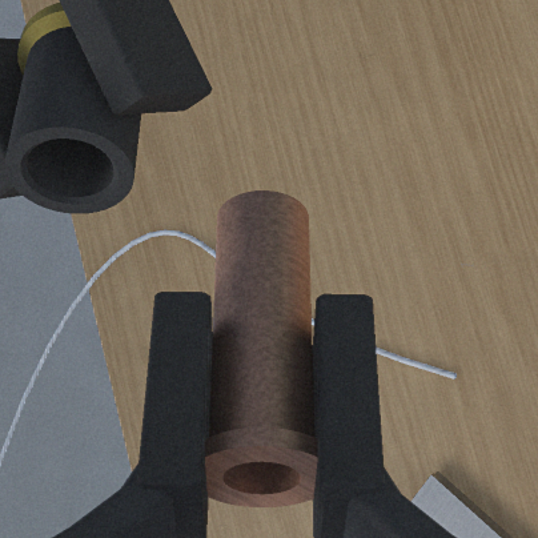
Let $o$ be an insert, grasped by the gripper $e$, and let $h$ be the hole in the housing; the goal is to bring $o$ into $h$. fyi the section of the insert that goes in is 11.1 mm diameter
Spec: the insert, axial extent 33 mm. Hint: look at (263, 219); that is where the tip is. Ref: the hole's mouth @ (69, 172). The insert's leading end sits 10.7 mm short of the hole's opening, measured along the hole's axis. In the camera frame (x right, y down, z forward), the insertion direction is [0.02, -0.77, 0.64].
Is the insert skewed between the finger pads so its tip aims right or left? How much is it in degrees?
Left, 0.5°
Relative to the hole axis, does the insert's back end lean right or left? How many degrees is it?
Right, 0.7°
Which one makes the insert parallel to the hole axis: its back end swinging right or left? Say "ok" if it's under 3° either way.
ok
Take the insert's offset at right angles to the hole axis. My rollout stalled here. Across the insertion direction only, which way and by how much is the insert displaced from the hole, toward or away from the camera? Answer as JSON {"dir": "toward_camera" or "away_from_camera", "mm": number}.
{"dir": "toward_camera", "mm": 7}
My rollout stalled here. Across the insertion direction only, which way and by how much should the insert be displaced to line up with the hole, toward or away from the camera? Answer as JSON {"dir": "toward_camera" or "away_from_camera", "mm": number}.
{"dir": "away_from_camera", "mm": 7}
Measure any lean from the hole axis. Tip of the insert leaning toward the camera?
Yes
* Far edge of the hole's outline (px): (69, 200)
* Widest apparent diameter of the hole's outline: 88 px
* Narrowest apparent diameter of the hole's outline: 57 px
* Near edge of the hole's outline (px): (69, 142)
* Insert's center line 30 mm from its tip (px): (261, 448)
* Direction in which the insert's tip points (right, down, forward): [0.01, -0.80, 0.61]
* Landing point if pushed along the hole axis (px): (263, 154)
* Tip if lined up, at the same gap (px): (59, 236)
